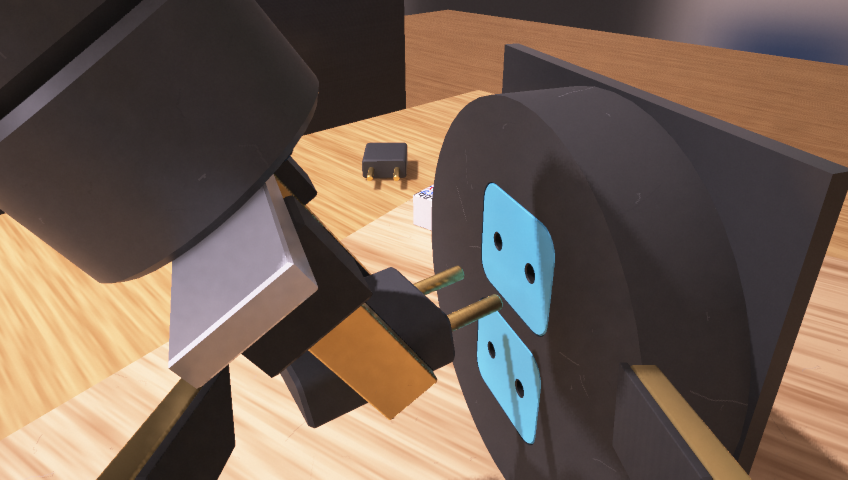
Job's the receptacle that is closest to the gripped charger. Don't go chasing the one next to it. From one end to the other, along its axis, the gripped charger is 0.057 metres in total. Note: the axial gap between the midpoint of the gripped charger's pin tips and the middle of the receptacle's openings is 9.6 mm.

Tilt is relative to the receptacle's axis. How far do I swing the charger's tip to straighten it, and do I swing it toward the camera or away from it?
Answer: 3°, toward the camera

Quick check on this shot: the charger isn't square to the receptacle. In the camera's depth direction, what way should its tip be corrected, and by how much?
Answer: Toward the camera, 3°

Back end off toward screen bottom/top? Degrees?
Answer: Toward screen bottom, 11°

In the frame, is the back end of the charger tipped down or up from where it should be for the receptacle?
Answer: down

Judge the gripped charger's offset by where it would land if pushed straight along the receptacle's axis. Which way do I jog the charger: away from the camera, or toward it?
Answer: toward

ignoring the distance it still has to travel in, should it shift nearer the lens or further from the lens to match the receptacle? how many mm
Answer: nearer the lens, 4.7 mm

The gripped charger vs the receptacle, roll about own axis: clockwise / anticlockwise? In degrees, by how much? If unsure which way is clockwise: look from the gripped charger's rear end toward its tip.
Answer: 3 degrees anticlockwise

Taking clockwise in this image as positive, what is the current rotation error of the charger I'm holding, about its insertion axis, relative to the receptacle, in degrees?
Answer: -3°
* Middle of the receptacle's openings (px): (513, 256)
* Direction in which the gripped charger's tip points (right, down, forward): [0.87, -0.34, 0.36]
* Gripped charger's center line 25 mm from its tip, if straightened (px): (392, 303)
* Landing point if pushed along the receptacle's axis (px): (510, 279)
